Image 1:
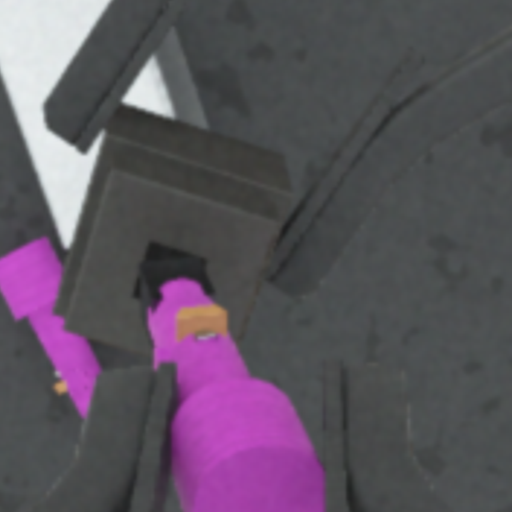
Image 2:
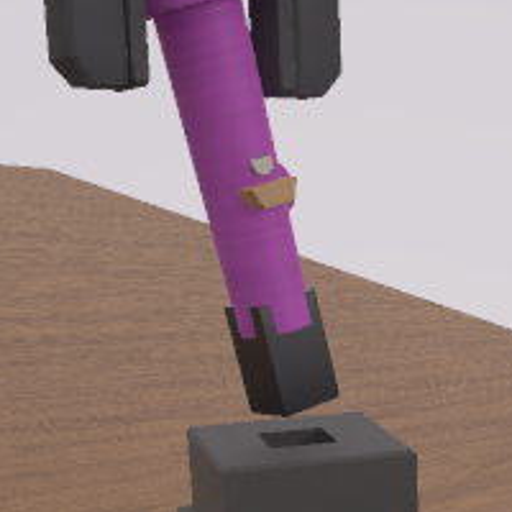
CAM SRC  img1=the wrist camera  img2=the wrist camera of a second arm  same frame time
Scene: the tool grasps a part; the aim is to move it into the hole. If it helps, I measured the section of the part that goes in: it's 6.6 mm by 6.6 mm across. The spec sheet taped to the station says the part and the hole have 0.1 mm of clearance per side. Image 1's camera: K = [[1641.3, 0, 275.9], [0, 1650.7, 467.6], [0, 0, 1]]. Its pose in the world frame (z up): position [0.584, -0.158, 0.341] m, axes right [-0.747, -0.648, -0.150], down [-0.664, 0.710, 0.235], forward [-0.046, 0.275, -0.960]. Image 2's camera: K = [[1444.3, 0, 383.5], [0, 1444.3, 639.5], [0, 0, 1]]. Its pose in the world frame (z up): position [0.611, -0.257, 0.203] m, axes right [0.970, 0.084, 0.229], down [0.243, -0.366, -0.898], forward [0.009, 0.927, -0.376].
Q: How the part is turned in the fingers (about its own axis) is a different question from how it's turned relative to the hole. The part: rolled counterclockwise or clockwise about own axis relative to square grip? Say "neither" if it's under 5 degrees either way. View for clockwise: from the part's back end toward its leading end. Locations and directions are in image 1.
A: neither
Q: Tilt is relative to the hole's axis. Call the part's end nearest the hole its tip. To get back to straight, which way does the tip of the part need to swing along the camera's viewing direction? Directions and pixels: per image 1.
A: Away from the camera
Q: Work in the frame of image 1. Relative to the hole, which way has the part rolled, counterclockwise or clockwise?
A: Counterclockwise
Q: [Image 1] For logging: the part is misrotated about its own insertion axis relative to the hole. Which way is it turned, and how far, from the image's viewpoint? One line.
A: counterclockwise 20.4 degrees
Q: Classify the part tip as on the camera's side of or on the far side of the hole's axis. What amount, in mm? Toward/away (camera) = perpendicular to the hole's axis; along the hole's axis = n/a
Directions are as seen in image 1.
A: 0 mm
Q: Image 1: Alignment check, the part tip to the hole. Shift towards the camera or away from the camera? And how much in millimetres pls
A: 0 mm
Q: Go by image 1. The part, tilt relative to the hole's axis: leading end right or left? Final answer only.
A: Left
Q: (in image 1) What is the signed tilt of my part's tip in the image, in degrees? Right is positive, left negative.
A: -9.8°
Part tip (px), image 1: (169, 286)
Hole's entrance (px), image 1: (169, 278)
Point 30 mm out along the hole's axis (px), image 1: (165, 372)
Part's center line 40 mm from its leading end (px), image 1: (240, 461)
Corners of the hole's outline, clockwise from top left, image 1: (149, 240), (208, 259), (189, 315), (131, 297)
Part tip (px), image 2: (295, 405)
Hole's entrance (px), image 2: (297, 437)
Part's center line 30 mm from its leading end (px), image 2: (217, 91)
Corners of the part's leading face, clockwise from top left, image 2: (251, 413), (303, 393), (340, 397), (286, 417)
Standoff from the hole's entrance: 3 mm
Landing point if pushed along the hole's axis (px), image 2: (297, 437)
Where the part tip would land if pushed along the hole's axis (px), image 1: (170, 277)
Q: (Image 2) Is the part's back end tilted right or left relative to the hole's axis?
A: Left
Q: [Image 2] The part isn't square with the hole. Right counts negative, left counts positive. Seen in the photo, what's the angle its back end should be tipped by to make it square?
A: -11.0°
